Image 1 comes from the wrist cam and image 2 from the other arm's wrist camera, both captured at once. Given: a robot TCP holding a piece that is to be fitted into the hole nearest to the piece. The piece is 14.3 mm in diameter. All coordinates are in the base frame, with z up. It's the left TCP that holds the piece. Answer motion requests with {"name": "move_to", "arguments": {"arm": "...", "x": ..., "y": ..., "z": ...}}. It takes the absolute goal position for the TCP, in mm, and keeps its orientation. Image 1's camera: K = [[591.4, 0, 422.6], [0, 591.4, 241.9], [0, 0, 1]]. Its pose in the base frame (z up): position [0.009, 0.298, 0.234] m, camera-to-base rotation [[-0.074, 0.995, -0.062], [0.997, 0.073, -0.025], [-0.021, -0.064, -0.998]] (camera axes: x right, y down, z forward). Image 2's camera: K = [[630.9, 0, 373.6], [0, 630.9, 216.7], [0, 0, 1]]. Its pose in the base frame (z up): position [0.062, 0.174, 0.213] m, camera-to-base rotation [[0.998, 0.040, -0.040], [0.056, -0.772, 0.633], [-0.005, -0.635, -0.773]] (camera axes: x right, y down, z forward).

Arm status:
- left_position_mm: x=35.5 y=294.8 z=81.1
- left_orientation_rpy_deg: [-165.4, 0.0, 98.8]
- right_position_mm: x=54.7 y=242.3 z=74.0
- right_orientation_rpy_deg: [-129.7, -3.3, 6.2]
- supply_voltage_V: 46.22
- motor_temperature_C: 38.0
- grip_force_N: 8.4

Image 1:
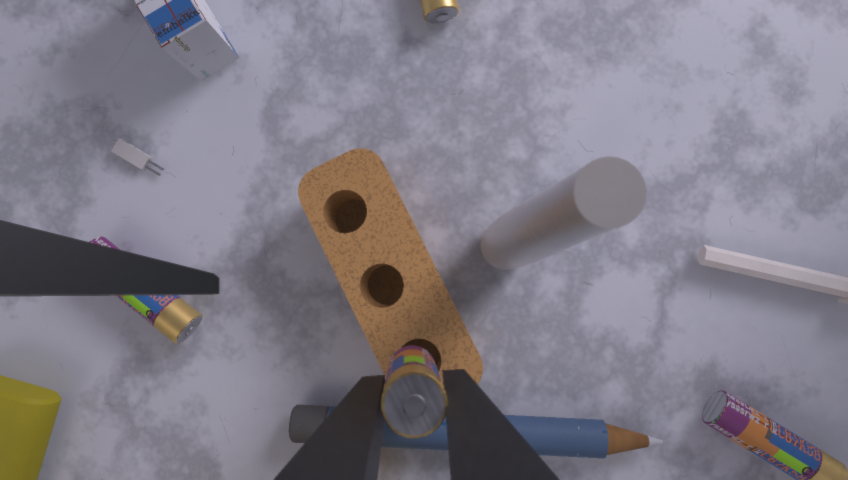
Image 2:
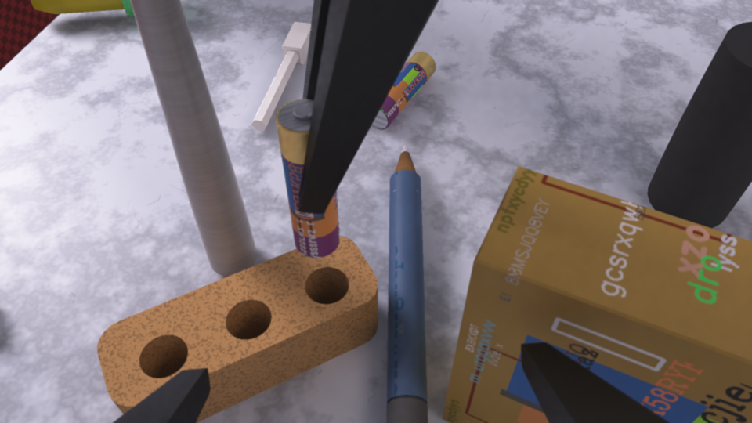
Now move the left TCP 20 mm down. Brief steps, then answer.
Now at x=35.5 y=294.8 z=81.1
Move by x=0.0 y=0.0 z=-20.0
x: 35.5 + 0.0 = 35.5
y: 294.8 + 0.0 = 294.8
z: 81.1 - 20.0 = 61.1
Final answer: {"name": "move_to", "arguments": {"arm": "left", "x": 35.5, "y": 294.8, "z": 61.1}}
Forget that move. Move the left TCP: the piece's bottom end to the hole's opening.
{"name": "move_to", "arguments": {"arm": "left", "x": 36.6, "y": 296.2, "z": 53.7}}
